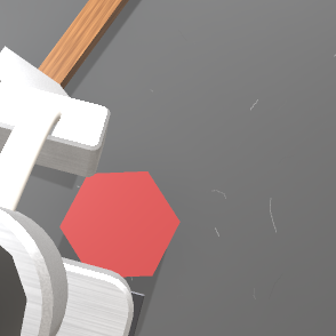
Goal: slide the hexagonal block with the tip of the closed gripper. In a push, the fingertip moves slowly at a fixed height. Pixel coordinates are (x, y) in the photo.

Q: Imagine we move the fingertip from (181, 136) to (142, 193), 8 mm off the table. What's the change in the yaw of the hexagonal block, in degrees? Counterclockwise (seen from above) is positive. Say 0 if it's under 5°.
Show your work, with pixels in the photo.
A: In the photo, it goes mostly down.
The center of mass is at (120, 225).
The push's line passes through the center of mass.
Pushing down, through the center of mass, slides it with almost no turn.
Answer: 0
